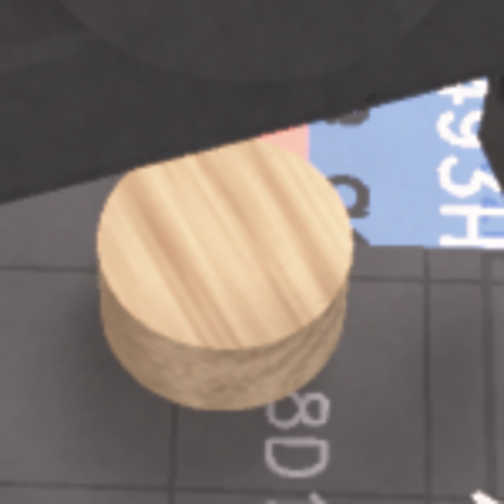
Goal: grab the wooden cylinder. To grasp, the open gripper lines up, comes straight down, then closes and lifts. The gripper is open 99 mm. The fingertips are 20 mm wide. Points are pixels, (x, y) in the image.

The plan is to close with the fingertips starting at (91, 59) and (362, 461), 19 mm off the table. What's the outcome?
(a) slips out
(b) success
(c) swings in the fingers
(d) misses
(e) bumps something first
b
